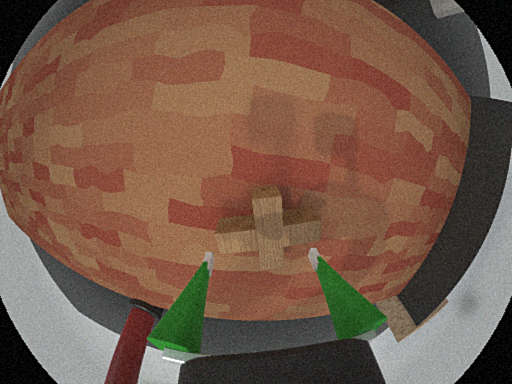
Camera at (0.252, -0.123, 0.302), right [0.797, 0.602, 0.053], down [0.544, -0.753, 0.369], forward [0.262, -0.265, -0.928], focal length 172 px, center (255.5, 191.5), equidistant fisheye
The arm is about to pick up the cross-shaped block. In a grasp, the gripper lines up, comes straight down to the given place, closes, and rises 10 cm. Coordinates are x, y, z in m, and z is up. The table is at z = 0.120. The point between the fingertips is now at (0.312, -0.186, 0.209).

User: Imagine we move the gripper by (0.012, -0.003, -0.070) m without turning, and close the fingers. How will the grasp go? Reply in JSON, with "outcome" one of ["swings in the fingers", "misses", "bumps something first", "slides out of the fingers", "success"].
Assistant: {"outcome": "bumps something first"}

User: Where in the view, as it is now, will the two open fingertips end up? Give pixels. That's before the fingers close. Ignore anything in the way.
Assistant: (231, 219) and (294, 217)

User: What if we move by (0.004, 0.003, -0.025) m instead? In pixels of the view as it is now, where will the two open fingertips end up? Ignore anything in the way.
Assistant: (223, 236) and (305, 233)

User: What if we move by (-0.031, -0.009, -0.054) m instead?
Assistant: (191, 209) and (263, 208)
